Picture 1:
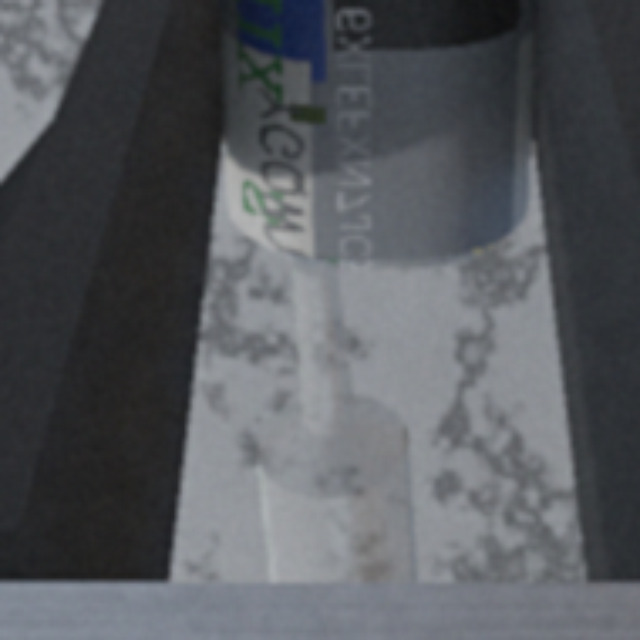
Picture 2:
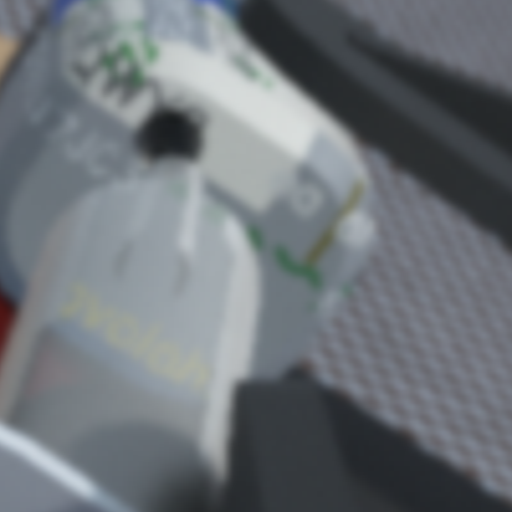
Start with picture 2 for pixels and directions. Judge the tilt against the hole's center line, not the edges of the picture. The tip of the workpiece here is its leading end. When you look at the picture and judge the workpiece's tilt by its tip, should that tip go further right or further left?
The tip should go further left.
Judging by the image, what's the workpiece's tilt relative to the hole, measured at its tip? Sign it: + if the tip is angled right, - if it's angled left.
6°
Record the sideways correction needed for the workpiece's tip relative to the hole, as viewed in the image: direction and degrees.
Left, 6°
